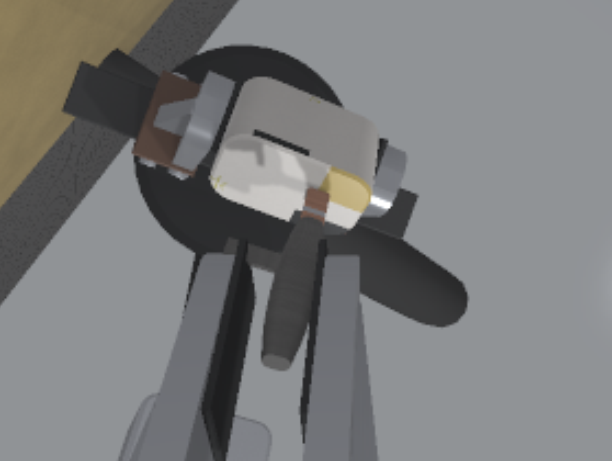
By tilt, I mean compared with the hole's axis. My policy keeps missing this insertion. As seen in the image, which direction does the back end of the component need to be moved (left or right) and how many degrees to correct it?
Right, 2 degrees

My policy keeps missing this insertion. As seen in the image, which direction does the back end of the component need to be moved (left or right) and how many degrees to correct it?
Right, 2 degrees

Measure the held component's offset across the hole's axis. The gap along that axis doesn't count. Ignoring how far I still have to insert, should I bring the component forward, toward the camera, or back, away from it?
I should bring it back.
